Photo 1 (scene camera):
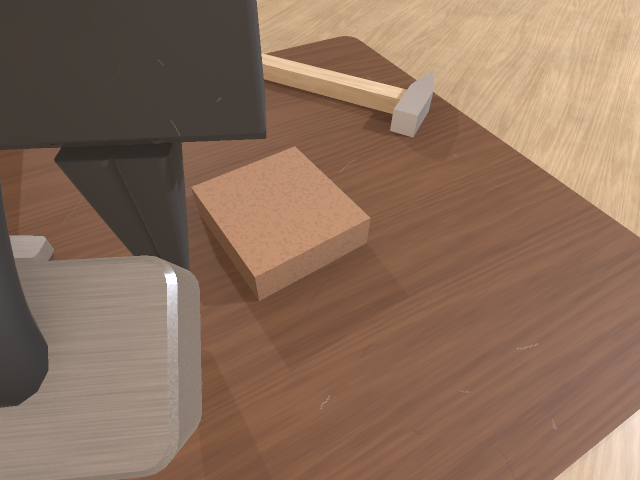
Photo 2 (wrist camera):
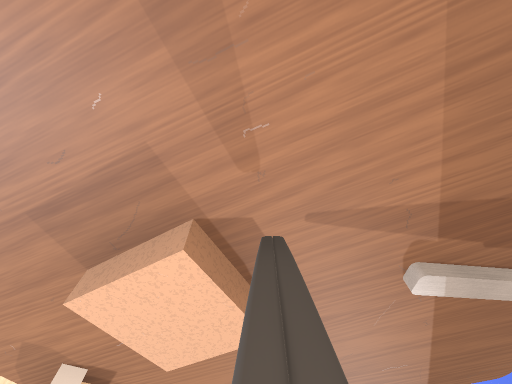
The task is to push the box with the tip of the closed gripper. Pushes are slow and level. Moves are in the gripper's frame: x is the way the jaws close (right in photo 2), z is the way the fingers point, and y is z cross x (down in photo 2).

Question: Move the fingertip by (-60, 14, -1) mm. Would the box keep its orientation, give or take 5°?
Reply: No

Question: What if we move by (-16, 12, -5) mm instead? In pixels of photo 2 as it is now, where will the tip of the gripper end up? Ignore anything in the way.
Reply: (238, 263)
